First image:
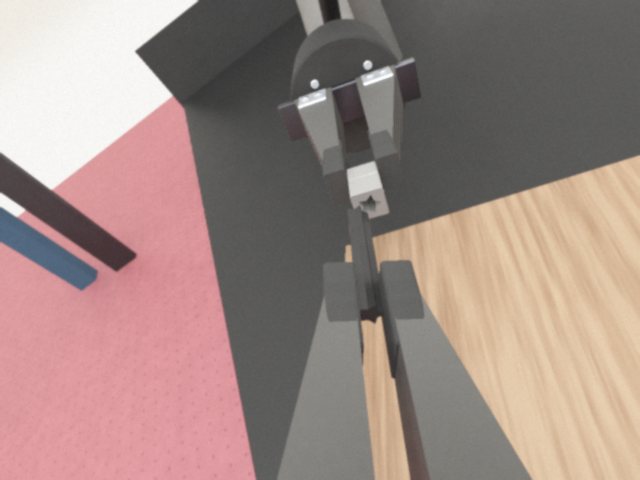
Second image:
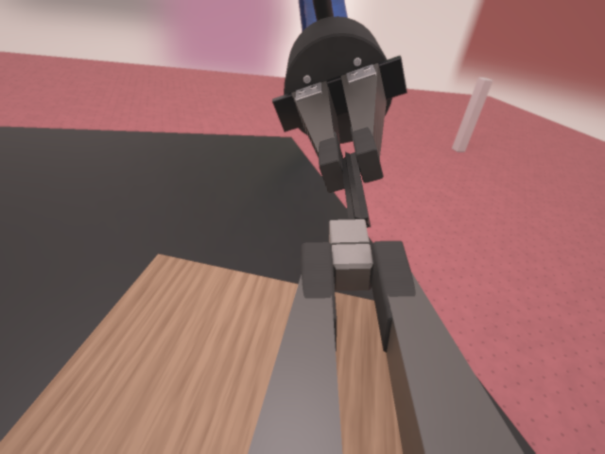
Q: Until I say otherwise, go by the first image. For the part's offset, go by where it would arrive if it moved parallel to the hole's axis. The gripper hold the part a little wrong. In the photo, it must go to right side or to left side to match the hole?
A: Right side
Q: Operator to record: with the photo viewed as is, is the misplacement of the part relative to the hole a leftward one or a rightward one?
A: Leftward
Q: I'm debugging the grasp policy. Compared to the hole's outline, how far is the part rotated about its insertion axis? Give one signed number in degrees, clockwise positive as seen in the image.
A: 14°
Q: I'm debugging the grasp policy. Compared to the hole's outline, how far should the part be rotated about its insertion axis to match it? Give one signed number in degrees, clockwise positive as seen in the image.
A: -14°
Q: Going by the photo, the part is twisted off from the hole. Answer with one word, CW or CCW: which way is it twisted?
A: CW
